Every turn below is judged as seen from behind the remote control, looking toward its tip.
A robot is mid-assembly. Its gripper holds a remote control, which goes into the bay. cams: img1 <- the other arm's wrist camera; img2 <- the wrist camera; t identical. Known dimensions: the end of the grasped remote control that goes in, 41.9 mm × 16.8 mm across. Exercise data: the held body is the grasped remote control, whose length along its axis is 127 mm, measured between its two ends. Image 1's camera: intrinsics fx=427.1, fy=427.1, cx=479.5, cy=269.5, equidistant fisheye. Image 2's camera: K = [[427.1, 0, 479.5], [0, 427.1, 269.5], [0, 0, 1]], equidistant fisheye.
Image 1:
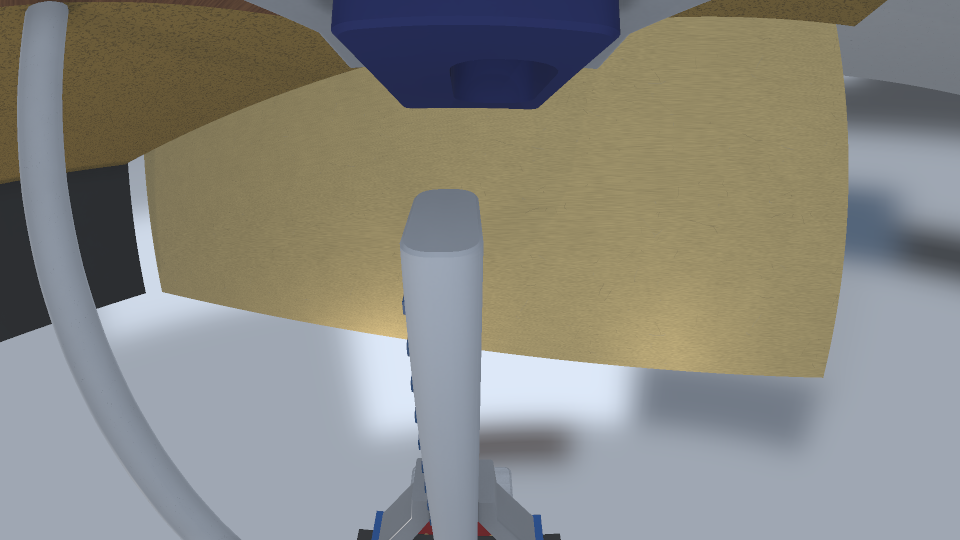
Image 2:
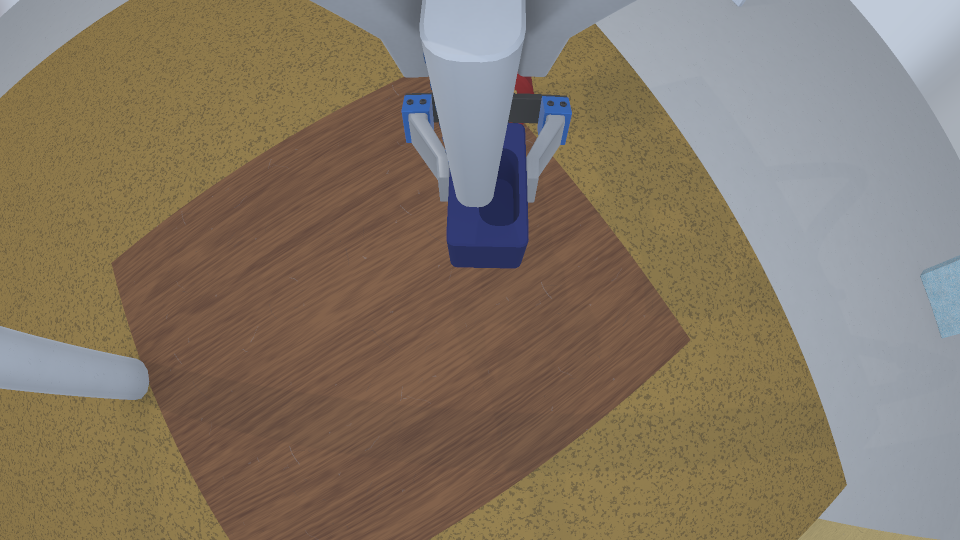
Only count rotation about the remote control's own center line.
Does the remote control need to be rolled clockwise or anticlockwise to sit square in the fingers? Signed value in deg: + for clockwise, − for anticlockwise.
-2.2
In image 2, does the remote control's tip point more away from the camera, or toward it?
Away
